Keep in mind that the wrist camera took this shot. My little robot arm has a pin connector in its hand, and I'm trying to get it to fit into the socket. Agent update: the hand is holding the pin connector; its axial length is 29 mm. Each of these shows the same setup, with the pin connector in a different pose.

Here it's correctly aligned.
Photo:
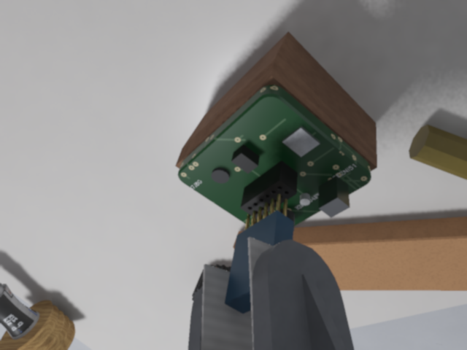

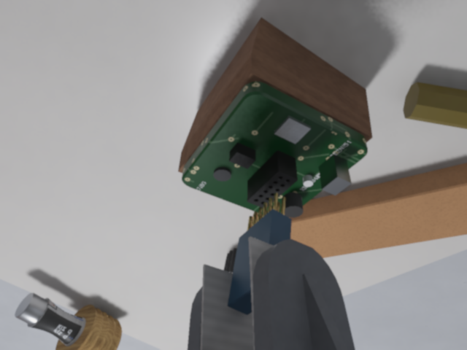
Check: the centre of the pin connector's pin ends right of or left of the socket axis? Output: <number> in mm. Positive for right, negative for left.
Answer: -1.5

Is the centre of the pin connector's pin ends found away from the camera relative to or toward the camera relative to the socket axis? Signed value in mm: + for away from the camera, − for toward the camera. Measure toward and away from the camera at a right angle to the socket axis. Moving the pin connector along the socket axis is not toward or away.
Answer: -1.2

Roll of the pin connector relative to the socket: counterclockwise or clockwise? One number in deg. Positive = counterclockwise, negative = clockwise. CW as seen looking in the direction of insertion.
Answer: -0.9

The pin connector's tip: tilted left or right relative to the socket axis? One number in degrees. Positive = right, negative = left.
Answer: 6.2

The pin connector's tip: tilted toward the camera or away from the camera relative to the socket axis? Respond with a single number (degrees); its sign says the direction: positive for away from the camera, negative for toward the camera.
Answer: 6.1

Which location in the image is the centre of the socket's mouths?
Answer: (271, 191)

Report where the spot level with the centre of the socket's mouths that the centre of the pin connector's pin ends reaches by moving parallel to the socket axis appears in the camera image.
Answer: (266, 188)

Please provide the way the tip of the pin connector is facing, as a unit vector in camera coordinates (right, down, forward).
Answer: [0.15, -0.68, 0.71]

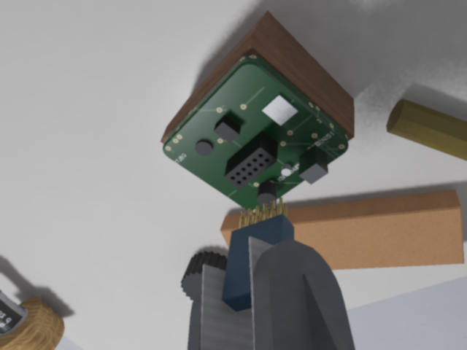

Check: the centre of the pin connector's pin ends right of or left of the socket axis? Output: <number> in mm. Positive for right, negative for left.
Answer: 5.4

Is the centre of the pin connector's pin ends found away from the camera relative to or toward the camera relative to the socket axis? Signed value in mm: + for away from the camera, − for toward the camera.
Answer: 4.3

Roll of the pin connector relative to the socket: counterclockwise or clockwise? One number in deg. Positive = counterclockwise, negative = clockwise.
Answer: -15.9

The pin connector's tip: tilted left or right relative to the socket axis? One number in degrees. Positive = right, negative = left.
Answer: -0.8

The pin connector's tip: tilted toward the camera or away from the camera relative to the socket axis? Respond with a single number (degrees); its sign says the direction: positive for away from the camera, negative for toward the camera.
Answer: -0.8

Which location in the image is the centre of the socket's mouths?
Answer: (249, 169)

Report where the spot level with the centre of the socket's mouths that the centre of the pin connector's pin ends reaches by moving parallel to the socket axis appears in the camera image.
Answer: (266, 182)

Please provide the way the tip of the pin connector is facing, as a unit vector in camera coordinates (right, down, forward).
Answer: [0.11, -0.68, 0.72]
